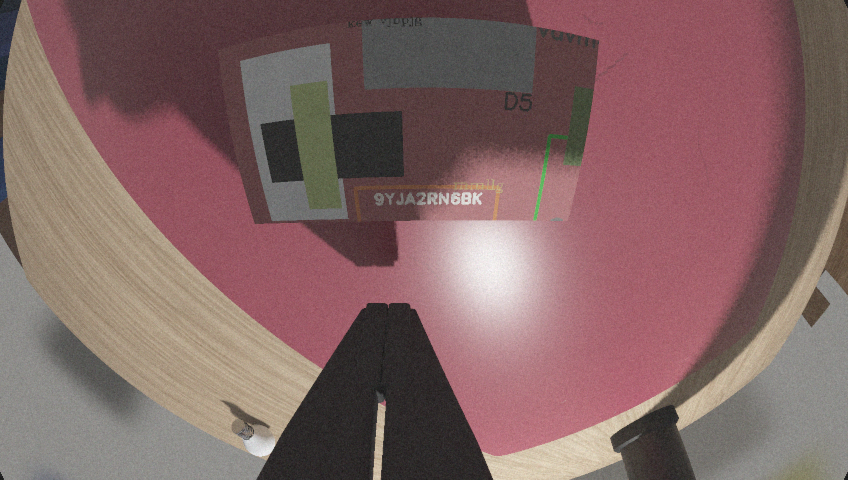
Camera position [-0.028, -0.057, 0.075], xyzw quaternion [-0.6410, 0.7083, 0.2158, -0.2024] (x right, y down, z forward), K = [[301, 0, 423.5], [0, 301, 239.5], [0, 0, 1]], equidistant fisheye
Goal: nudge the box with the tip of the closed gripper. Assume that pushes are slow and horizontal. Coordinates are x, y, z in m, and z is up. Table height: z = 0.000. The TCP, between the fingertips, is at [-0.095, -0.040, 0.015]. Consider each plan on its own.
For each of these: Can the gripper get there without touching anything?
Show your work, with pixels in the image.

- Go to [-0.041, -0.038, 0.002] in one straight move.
Path of the gripper's tip: [389, 314] to [350, 123]
Height above the table: 0.015 m to 0.002 m
After 0.038 m, a finger hits the box at [368, 219].
Answer: No.

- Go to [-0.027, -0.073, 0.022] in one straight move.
Path of the gripper's tip: [389, 314] to [517, 54]
Height above the table: 0.015 m to 0.022 m
After 0.039 m, a finger hits the box at [471, 219].
Answer: No.
